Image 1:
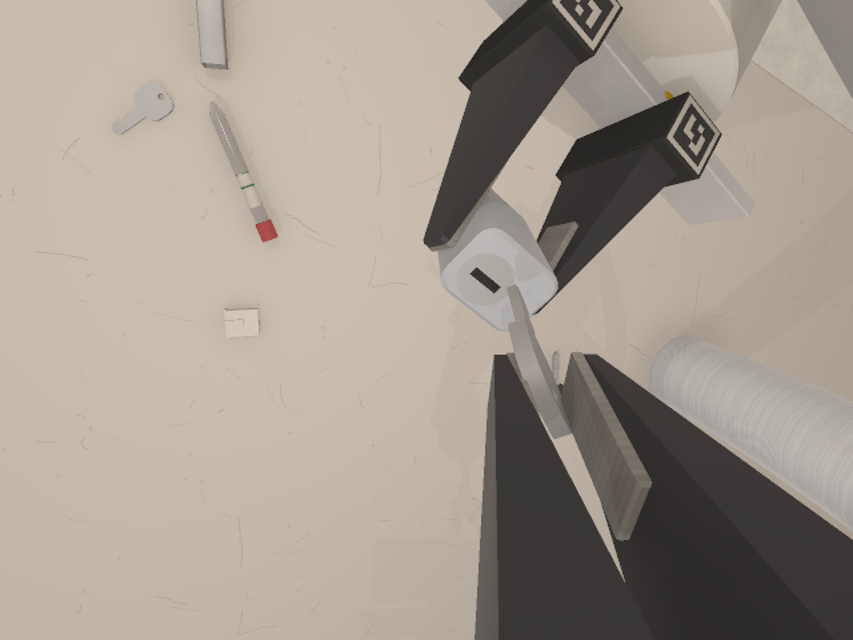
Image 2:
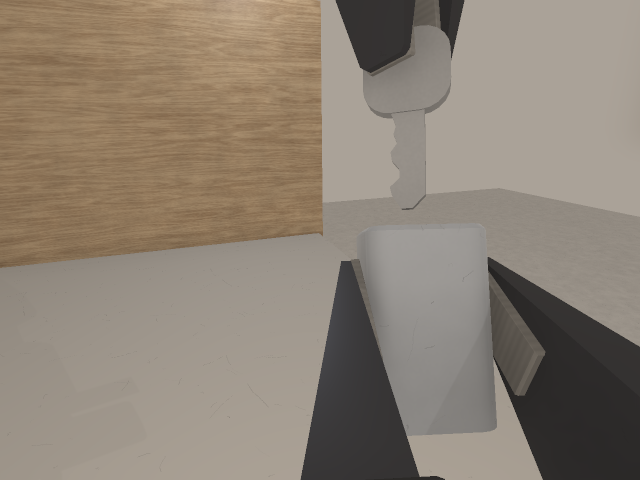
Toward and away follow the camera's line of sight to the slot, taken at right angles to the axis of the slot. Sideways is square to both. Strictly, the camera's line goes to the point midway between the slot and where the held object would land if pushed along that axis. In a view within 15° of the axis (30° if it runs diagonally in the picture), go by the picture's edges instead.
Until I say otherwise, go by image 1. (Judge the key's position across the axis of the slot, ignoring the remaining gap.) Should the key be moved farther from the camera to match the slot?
No
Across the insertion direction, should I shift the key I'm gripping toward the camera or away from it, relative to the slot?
I should shift it toward the camera.
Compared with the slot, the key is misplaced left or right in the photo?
Right
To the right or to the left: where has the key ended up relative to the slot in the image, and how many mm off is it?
To the right, 6.0 mm
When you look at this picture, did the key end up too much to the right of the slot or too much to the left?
right
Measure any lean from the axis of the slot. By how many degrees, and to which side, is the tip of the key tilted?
2.2° to the right
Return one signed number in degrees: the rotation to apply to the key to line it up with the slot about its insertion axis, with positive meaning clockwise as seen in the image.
-21.5
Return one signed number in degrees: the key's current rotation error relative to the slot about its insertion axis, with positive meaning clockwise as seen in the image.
21.5
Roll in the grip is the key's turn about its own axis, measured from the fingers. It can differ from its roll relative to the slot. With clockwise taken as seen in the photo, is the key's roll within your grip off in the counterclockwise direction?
Yes
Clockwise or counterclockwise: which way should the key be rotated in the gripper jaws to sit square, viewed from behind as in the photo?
Clockwise
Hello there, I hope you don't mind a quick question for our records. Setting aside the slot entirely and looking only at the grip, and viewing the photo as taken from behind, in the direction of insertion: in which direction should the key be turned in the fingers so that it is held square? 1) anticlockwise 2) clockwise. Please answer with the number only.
2
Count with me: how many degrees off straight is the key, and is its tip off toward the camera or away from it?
1.5 degrees, away from the camera.
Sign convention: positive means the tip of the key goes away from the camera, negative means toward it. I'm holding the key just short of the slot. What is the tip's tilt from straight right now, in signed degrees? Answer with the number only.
1.5
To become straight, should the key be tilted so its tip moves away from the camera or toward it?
It should be tilted so its tip moves toward the camera.
